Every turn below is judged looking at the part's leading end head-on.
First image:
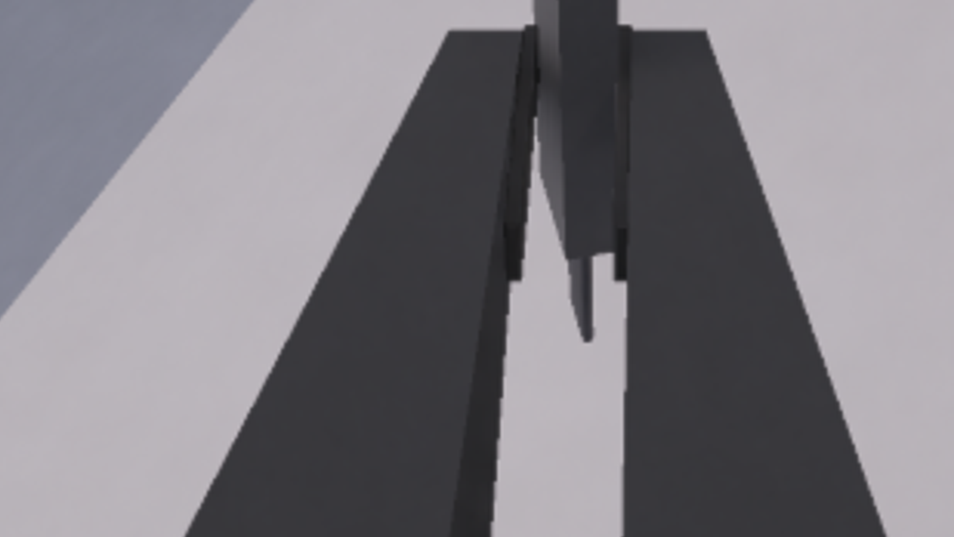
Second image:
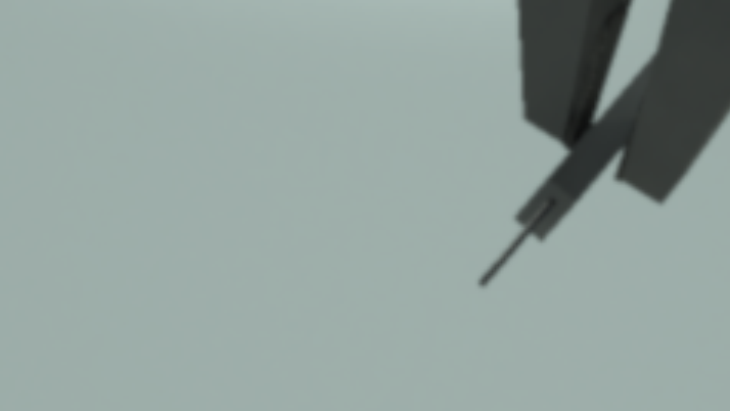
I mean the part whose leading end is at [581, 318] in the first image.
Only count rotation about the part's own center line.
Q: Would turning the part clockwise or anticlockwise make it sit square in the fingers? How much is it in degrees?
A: Anticlockwise, 14.0°
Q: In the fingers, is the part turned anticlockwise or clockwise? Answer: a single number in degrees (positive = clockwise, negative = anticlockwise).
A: 14.0
